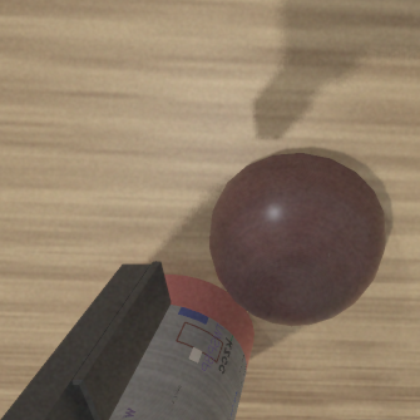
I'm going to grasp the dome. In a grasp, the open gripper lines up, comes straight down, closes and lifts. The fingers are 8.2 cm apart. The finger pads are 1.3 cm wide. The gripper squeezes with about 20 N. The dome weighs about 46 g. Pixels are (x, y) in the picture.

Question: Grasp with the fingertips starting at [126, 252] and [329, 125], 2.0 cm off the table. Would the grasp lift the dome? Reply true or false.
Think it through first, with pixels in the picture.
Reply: Way in: clear.
Between the pads: nothing. They close 0.3 cm to the side of it.
Answer: false
